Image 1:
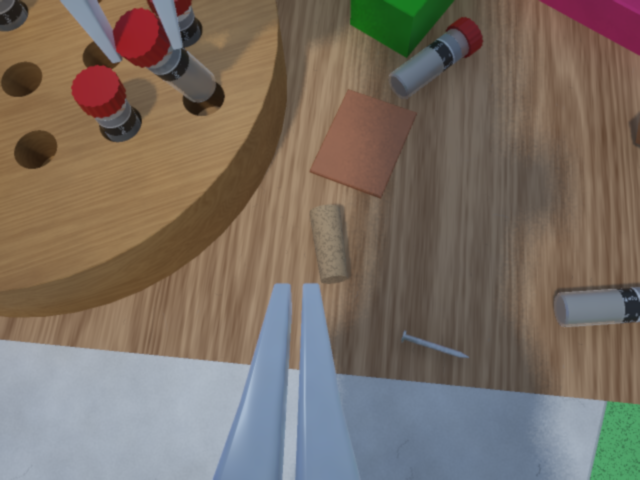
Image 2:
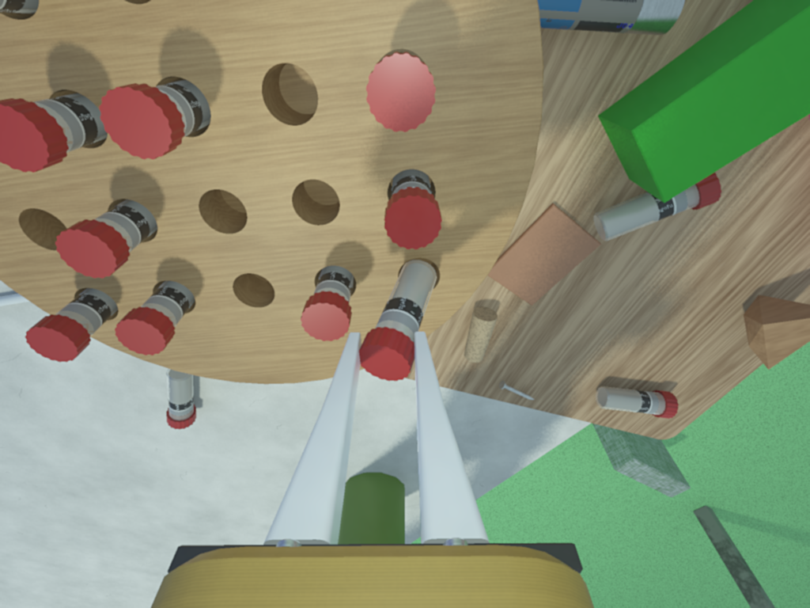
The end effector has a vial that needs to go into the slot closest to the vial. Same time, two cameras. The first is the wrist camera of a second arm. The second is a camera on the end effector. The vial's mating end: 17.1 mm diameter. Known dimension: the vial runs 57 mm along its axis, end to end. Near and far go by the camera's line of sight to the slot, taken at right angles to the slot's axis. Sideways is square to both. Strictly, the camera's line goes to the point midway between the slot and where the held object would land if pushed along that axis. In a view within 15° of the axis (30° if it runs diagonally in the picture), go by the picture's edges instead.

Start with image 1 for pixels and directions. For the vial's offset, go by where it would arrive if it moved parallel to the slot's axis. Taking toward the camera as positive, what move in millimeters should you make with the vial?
4 mm

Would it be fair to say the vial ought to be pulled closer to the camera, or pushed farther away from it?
pulled

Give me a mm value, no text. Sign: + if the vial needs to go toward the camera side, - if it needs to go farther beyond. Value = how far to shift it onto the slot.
4

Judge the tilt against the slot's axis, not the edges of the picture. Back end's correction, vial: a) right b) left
a

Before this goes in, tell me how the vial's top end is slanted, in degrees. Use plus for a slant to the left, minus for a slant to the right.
+17°

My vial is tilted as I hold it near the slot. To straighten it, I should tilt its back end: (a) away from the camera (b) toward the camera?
a

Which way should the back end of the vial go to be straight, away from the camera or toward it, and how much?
Away from the camera, 6 degrees.
